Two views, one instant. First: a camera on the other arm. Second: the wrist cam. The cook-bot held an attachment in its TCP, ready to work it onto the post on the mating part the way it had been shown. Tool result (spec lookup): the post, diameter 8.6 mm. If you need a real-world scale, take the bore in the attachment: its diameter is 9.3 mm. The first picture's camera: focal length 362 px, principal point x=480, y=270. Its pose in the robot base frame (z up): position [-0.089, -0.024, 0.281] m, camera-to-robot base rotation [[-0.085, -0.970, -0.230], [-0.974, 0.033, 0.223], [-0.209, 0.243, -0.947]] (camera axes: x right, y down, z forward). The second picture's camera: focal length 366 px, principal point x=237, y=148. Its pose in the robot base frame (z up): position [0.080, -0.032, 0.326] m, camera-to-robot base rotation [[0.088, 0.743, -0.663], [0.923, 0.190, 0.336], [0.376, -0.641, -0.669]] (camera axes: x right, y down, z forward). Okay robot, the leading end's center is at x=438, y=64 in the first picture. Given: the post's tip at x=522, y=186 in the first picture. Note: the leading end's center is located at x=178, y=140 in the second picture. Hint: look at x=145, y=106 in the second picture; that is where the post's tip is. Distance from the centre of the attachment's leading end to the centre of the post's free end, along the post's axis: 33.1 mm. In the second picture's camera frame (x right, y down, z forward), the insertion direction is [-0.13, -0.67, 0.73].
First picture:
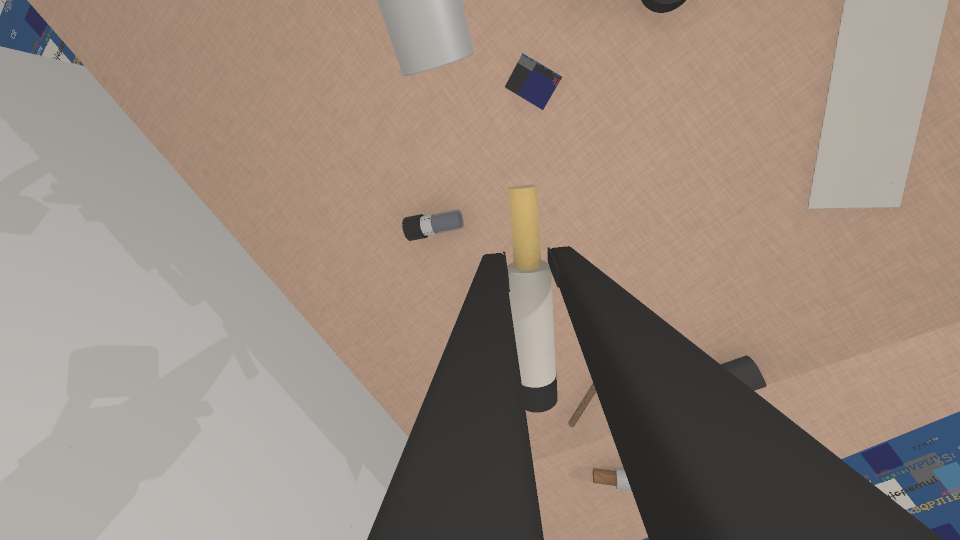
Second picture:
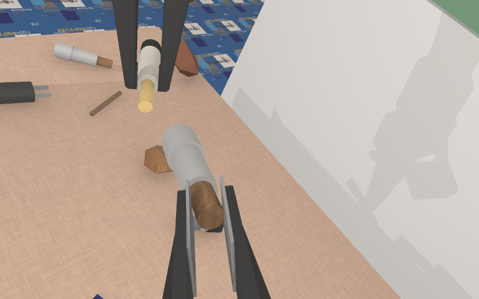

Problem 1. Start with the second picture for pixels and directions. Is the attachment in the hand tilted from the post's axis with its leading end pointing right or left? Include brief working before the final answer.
Leading end at x=178, y=140
50 mm back along its center line: x=200, y=191
If it were straight, that would be at x=180, y=213
The difference has a component of 18.0 px right
At about 2.29 px/mm, that's 18.0 / 2.29 = 7.9 mm
Its rear end leans asin(7.9 / 50) = 9° that way, so its leading end points left
Answer: Left
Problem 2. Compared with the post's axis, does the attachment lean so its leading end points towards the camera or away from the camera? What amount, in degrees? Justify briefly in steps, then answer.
Leading end at x=178, y=140
50 mm back along its center line: x=200, y=191
If it were straight, that would be at x=180, y=213
The difference has a component of 18.9 px towards the camera
At about 1.47 px/mm, that's 18.9 / 1.47 = 12.9 mm
Its rear end leans asin(12.9 / 50) = 15° that way, so its leading end points away from the camera
Answer: 15° away
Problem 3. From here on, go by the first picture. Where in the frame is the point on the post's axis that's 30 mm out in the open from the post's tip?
x=514, y=71
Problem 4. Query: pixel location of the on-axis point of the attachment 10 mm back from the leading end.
x=425, y=18
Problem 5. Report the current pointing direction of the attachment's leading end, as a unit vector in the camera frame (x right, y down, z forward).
[0.26, 0.80, 0.55]
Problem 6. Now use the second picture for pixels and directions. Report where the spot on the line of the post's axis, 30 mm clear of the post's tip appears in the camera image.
x=142, y=139
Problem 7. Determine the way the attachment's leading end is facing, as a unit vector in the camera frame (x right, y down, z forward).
[-0.32, -0.46, 0.83]
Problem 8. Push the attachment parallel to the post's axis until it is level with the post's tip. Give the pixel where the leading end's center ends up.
x=178, y=104
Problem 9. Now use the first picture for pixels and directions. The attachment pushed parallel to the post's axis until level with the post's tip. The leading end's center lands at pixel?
x=455, y=195
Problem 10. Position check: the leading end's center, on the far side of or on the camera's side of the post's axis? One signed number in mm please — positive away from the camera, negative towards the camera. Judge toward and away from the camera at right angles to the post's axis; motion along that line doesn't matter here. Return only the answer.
-3.7
